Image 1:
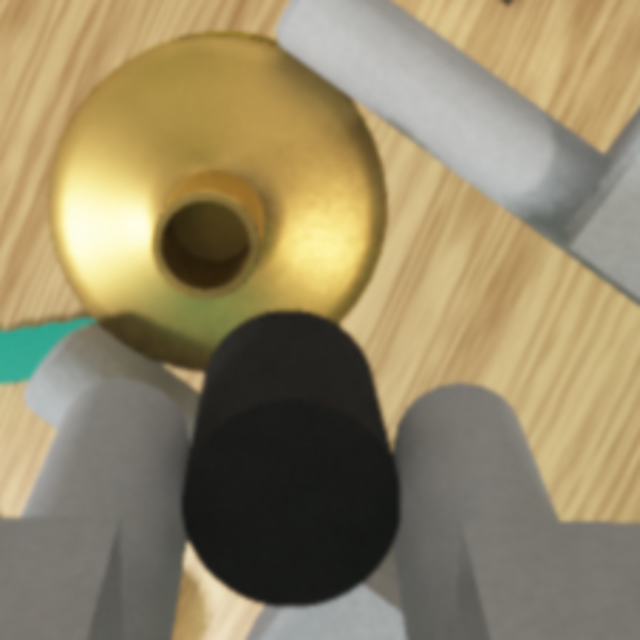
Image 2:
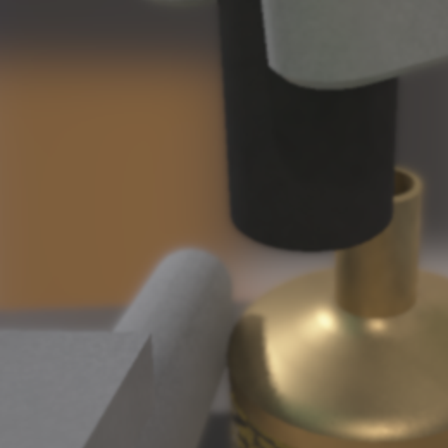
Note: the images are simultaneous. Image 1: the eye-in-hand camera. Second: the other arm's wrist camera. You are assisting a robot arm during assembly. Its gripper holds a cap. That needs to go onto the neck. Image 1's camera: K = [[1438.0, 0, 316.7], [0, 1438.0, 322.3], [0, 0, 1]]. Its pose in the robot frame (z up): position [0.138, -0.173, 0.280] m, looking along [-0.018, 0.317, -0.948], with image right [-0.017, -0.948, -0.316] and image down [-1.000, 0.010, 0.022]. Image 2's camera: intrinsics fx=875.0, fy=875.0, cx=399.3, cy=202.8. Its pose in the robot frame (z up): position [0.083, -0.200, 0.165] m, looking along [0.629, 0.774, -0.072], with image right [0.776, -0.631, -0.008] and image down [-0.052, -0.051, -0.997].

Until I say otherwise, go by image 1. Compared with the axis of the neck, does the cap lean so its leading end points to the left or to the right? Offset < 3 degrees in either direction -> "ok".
ok
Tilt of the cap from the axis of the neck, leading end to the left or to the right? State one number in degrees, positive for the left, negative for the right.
1
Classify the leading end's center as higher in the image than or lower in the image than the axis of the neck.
lower
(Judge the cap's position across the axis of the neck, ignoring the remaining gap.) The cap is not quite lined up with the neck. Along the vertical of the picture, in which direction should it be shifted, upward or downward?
Upward
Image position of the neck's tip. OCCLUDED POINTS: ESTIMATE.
[205, 245]
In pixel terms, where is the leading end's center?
[288, 393]
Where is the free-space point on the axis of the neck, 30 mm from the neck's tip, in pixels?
[179, 319]
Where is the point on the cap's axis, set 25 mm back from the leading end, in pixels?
[291, 485]
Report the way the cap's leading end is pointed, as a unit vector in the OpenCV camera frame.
[-0.03, -0.23, 0.97]
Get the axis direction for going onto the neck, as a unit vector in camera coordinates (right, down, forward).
[-0.01, -0.23, 0.97]
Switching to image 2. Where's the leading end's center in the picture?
[312, 213]
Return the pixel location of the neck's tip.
[378, 182]
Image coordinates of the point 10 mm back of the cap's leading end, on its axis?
[311, 116]
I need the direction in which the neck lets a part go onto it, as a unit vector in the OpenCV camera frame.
[-0.03, 0.89, 0.45]
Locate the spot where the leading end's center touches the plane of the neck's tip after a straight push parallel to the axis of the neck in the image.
[312, 239]
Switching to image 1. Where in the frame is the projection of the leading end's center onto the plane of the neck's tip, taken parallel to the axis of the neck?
[288, 384]
